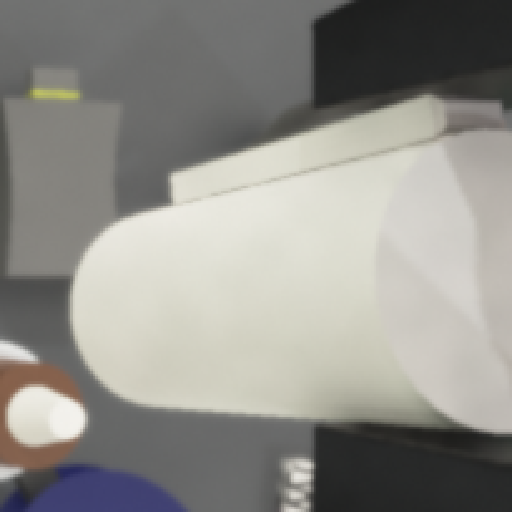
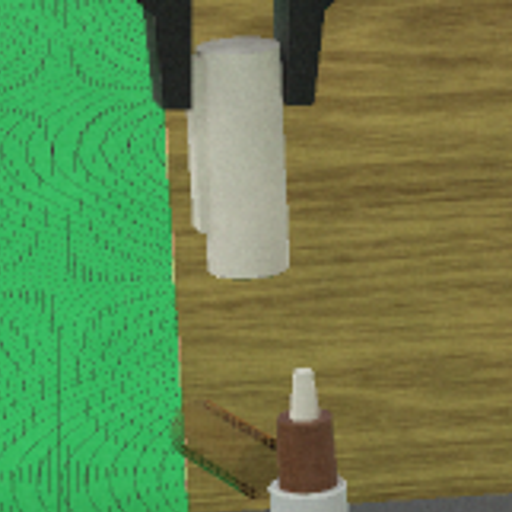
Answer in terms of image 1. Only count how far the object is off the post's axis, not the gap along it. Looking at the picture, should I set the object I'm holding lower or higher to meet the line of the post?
lower
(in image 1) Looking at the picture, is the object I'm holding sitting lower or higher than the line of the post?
higher
